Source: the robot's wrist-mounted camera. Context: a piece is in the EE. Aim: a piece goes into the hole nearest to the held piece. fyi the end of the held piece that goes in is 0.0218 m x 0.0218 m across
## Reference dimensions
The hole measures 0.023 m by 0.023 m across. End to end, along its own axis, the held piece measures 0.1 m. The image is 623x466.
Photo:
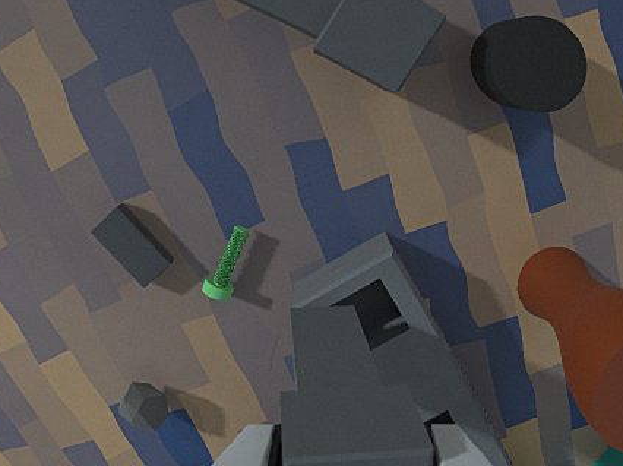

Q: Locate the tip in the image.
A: (322, 336)

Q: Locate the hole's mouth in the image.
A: (367, 319)

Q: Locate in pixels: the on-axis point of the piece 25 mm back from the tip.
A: (329, 365)

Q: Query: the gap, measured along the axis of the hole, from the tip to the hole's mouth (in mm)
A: 6.8

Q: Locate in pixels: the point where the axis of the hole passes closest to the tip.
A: (369, 326)

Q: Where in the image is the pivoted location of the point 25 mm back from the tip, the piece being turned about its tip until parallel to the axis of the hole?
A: (325, 368)

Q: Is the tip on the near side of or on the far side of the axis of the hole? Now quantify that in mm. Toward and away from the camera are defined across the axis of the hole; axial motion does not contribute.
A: 0.9 mm to the far side

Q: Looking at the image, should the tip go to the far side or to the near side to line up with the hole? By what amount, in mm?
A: 0.9 mm to the near side

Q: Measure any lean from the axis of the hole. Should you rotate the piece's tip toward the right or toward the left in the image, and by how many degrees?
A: Toward the right, 3.1°

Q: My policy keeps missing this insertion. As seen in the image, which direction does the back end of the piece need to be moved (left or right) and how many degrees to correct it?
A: Left, 3.1 degrees

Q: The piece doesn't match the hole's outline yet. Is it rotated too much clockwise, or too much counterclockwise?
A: It's rotated too much clockwise.

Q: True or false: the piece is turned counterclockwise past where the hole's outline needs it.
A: False

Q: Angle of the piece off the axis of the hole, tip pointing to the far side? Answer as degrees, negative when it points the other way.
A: 1.4

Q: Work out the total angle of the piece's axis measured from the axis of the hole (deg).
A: 3.4
